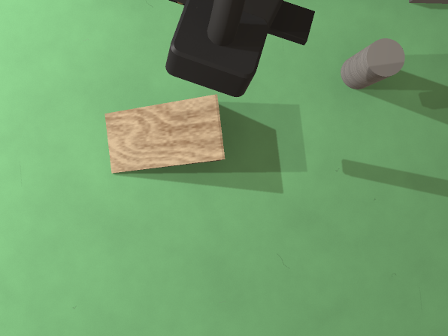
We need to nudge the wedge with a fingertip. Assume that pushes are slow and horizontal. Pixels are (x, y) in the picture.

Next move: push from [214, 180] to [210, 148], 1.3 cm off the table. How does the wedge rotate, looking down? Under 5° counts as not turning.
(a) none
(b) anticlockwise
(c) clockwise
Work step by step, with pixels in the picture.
In the picture, it goes mostly up.
The center of mass is at [178, 134].
The push's line passes right of the center of mass.
Pushing up, right of the center of mass, turns it counterclockwise.
Answer: b
